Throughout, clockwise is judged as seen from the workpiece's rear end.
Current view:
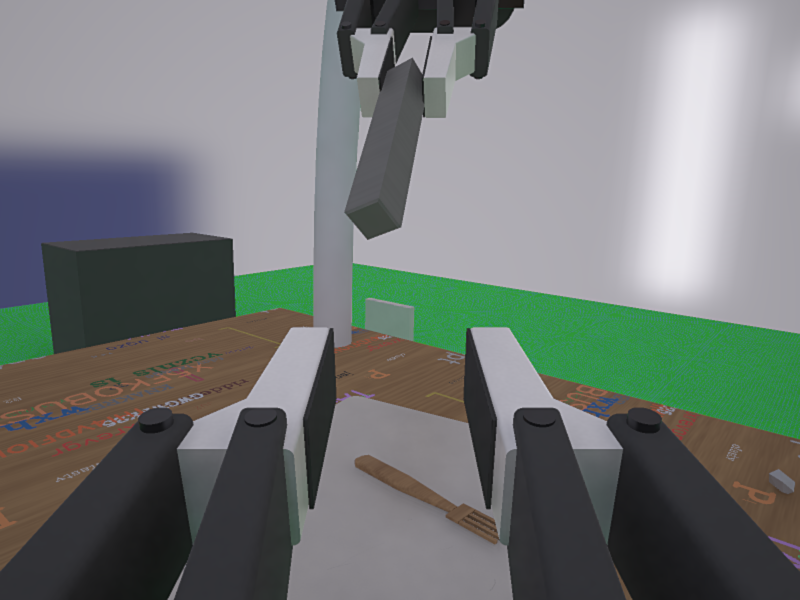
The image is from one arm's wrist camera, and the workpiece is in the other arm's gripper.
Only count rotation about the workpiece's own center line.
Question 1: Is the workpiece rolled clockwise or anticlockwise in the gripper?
Clockwise
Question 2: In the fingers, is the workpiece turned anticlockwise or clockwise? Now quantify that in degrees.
Clockwise, 27.8 degrees
